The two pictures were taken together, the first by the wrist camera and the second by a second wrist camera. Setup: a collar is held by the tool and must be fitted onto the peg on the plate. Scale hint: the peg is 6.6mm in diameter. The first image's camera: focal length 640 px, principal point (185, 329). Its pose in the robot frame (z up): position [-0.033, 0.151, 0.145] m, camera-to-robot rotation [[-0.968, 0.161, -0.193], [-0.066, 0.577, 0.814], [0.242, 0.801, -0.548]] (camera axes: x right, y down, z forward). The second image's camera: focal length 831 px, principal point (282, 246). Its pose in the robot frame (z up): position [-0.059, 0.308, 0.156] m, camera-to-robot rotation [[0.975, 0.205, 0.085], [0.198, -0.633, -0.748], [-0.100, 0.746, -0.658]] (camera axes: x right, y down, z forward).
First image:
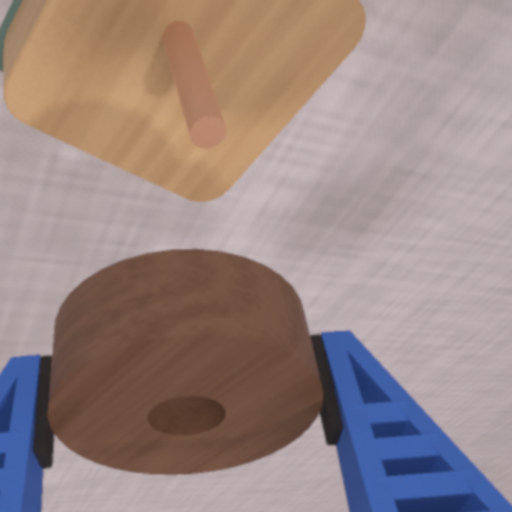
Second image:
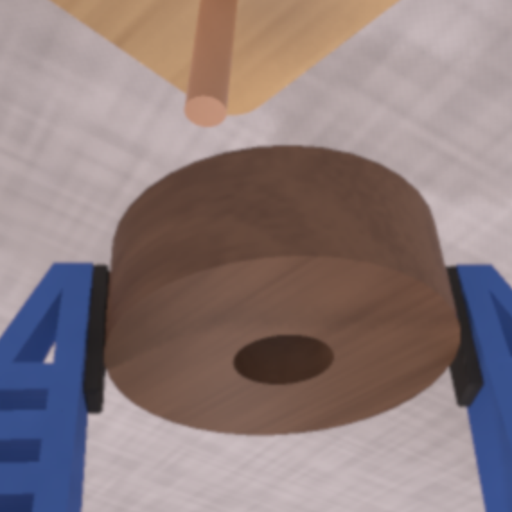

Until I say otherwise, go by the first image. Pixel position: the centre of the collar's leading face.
(180, 335)
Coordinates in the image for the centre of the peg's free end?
(208, 132)
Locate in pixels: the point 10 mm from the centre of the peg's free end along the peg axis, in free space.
(219, 168)
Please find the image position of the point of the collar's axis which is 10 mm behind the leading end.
(184, 390)
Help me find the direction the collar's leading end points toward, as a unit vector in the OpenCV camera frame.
[-0.07, -0.79, 0.60]
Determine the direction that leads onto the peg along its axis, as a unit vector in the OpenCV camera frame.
[-0.16, -0.78, 0.61]
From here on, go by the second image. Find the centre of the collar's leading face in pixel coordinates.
(275, 255)
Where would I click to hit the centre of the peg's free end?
(205, 111)
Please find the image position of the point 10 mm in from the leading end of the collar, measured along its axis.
(280, 326)
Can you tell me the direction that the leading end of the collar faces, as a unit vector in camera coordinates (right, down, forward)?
[-0.07, -0.79, 0.60]
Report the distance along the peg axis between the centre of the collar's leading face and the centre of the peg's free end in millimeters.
34.8 mm
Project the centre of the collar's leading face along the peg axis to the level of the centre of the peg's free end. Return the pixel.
(283, 64)
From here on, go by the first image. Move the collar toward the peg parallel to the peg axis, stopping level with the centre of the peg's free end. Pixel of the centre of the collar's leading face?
(151, 189)
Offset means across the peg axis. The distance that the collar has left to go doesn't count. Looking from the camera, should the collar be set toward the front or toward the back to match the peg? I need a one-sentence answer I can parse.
It should be set toward the front.
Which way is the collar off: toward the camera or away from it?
Away from the camera, 9.1 mm.
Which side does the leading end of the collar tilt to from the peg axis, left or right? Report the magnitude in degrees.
Right, 6°
